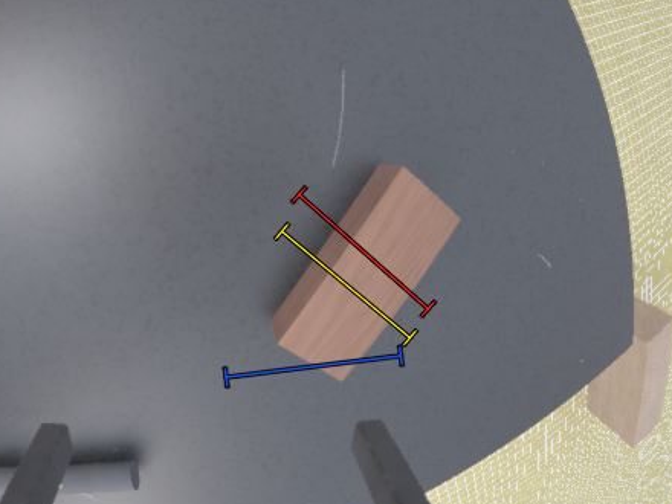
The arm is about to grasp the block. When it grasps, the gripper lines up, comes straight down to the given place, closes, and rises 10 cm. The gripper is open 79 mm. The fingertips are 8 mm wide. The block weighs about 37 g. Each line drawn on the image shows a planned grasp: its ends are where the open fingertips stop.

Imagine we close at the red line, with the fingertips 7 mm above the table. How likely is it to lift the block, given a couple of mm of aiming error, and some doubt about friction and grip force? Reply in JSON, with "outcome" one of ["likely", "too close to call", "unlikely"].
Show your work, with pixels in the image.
Open fingertips: (299, 194) and (428, 308)
Way in: clear.
The fingers overlap it by 15 mm from their tips.
Width at the pads: 33 mm
Once gripped, the pads press on it head-on.
Weight: about 37 g
Center of mass: (363, 272), 7 mm horizontally from the middle of where it's gripped
The pads can hold that.
Answer: {"outcome": "likely"}
